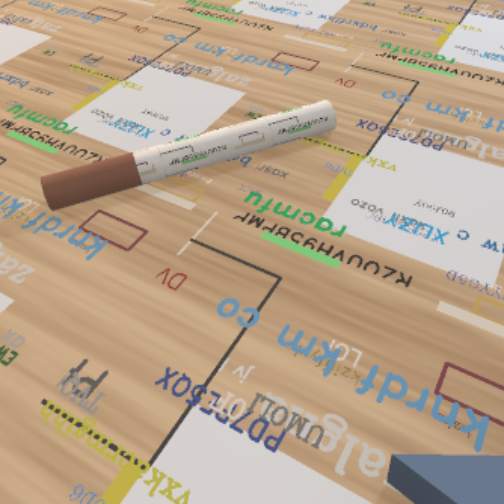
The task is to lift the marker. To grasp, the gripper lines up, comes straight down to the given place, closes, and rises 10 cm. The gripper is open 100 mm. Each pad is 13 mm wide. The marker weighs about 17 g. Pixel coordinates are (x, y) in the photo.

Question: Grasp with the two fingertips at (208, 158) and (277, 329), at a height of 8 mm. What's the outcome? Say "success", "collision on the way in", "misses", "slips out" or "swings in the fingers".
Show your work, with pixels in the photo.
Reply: Way in: a finger hits the marker at (215, 133).
Answer: collision on the way in
